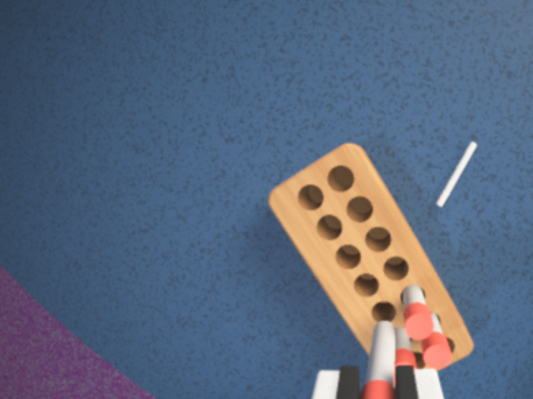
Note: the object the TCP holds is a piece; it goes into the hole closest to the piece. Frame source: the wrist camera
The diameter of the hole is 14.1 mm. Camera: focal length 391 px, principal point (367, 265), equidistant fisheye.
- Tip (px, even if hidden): (384, 330)
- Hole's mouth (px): (383, 312)
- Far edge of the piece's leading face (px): (384, 338)
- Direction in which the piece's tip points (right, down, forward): [0.08, -0.29, 0.95]
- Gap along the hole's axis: 24.6 mm
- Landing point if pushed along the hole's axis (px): (384, 310)

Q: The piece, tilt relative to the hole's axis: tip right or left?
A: Right

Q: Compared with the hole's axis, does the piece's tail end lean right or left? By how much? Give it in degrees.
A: Left, 3°

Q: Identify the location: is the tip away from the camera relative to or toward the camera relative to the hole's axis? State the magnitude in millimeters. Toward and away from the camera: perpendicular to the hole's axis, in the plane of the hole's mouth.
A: Toward, 1.0 mm

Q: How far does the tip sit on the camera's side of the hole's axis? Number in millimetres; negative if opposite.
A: +1.0
